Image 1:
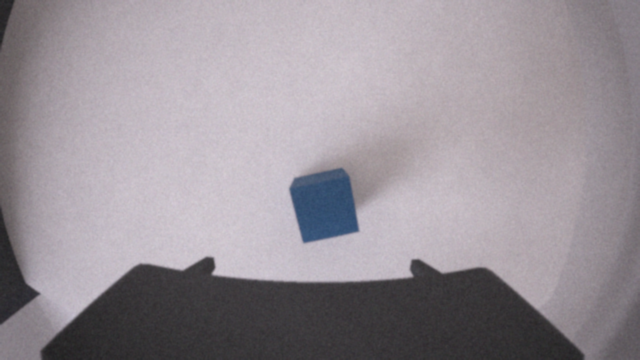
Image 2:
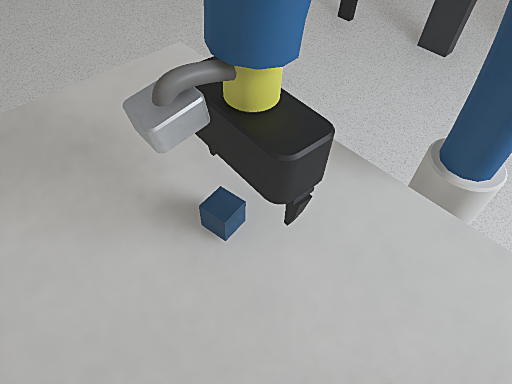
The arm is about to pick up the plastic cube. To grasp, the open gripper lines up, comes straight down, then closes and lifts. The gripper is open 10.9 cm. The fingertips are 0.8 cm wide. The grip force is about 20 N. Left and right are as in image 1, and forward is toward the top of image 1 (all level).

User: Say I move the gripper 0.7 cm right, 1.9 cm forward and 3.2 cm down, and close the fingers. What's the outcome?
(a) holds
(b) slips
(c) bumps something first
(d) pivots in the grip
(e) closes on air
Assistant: a

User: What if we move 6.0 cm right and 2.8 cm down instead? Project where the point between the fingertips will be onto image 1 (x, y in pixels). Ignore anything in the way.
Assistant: (403, 241)

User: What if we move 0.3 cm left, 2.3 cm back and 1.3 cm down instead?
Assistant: (308, 288)

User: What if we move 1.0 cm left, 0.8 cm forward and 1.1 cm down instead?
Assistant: (295, 245)
